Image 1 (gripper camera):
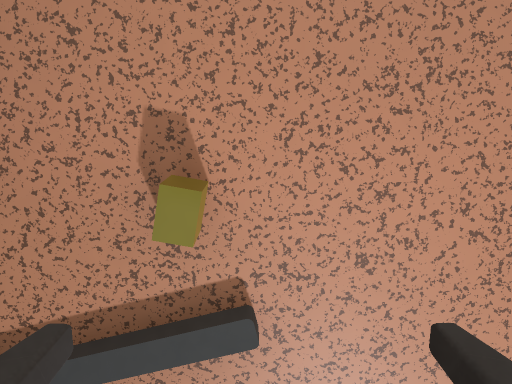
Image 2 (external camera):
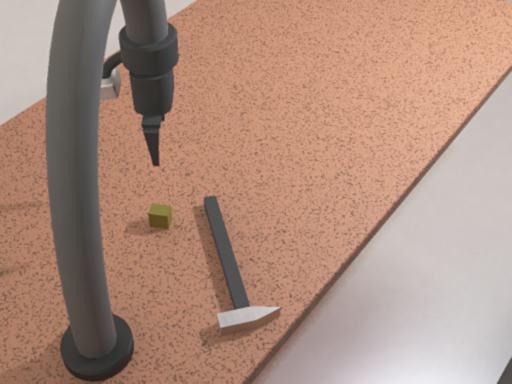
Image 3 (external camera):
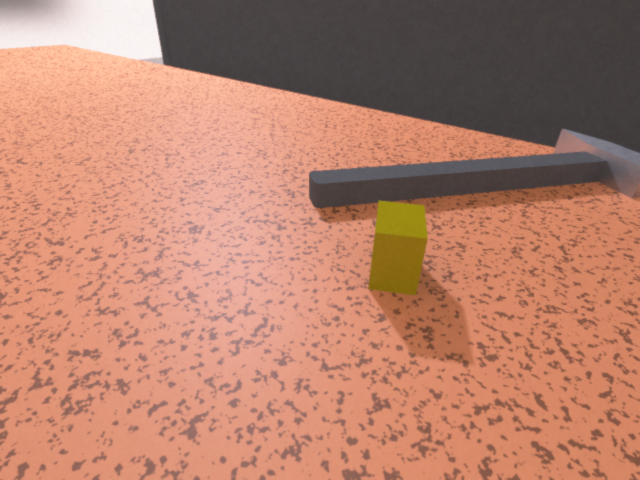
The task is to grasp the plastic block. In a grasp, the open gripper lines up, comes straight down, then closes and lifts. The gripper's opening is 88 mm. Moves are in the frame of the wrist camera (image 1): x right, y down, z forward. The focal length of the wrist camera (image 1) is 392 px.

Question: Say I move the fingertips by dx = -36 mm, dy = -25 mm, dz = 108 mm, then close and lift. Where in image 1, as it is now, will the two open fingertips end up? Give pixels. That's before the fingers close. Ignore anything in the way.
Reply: [99, 213] and [268, 213]

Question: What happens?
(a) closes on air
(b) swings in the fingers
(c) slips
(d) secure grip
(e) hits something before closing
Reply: d

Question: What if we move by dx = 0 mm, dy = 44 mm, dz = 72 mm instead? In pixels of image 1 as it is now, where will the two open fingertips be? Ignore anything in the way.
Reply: [150, 378] and [355, 377]

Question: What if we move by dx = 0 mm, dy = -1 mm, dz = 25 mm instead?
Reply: [110, 303] and [393, 302]
